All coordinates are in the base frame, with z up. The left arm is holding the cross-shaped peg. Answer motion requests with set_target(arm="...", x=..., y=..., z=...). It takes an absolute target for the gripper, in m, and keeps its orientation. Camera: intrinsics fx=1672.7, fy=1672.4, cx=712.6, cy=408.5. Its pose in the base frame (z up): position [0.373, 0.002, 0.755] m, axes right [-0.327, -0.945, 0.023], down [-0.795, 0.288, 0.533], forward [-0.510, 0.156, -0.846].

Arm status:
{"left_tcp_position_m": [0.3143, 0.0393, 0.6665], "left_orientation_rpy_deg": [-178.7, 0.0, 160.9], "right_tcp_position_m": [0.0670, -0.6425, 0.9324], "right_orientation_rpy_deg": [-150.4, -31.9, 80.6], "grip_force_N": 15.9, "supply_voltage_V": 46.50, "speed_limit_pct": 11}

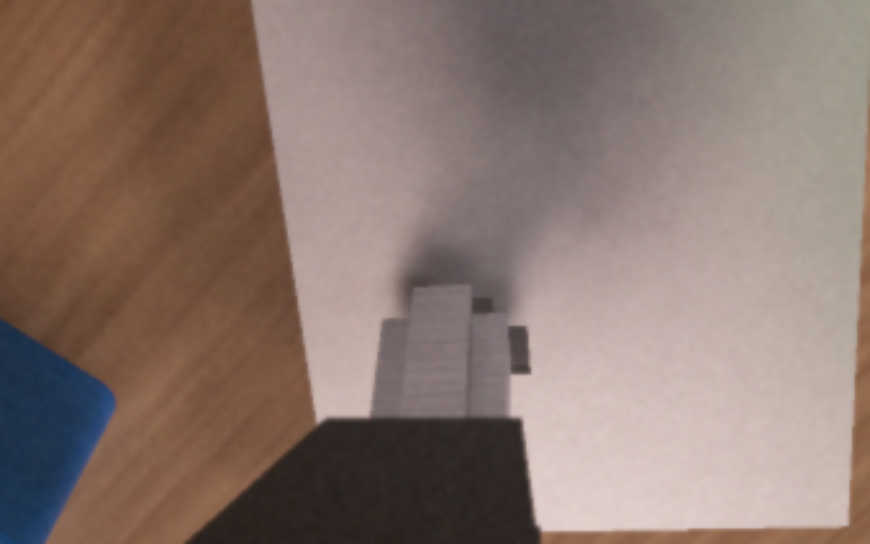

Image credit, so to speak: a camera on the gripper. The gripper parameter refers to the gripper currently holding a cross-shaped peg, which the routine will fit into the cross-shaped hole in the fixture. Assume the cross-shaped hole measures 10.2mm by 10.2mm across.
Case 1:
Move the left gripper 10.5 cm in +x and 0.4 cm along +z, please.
set_target(arm="left", x=0.4193, y=0.0393, z=0.6705)
